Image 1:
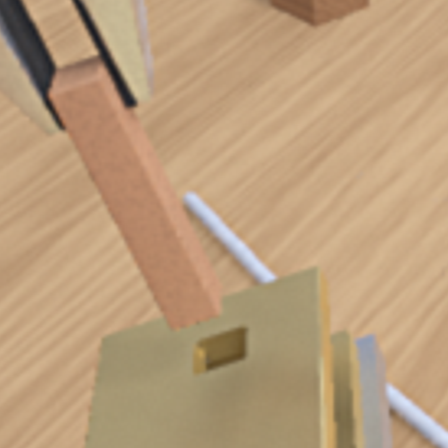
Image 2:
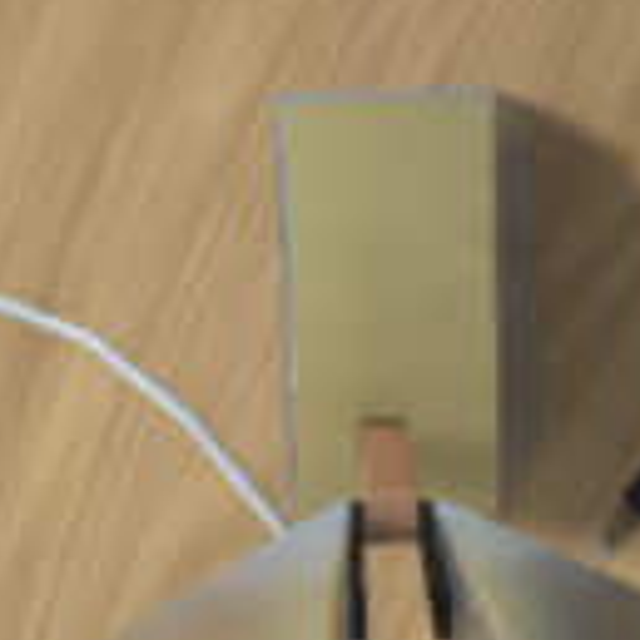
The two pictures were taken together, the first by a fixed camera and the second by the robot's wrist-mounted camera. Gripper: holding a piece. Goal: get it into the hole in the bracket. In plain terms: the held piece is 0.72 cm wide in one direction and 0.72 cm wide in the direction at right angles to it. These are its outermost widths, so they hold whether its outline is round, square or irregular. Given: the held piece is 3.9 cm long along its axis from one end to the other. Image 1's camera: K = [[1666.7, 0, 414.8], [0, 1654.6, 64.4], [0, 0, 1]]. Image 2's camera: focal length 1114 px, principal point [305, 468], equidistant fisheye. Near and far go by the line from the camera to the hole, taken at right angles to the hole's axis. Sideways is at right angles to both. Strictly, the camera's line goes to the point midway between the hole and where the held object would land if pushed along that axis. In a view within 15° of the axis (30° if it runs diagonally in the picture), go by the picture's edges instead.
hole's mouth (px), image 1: [220, 350]
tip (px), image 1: [197, 309]
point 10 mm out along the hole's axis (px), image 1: [192, 295]
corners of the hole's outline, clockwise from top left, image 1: [194, 341], [247, 324], [246, 358], [191, 376]
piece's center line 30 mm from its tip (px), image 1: [107, 132]
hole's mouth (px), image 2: [384, 441]
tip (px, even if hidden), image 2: [384, 446]
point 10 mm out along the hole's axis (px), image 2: [385, 456]
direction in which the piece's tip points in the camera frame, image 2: [0.04, -0.25, 0.97]
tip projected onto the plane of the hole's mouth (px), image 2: [383, 435]
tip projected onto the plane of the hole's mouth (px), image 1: [220, 354]
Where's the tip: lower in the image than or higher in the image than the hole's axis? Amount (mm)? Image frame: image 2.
higher, 1 mm
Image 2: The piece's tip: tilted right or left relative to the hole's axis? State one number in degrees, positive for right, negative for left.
0
